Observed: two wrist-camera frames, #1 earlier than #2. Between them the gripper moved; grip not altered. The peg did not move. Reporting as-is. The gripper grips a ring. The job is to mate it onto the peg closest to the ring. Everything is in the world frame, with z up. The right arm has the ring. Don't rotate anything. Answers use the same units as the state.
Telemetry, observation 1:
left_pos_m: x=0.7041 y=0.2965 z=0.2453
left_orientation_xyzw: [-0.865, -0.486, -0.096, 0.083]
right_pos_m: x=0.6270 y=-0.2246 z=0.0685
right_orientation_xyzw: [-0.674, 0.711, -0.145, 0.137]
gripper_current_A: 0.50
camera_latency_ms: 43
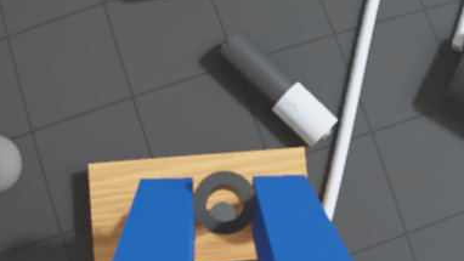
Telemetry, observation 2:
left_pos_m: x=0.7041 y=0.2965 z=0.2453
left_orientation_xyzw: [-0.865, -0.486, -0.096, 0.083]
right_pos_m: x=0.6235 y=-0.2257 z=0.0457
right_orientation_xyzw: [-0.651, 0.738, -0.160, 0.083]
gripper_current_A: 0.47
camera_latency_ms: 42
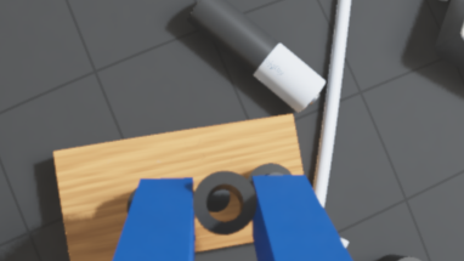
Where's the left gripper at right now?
x=0.7041 y=0.2965 z=0.2453
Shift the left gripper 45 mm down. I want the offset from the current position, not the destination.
x=0.0000 y=0.0000 z=-0.0450
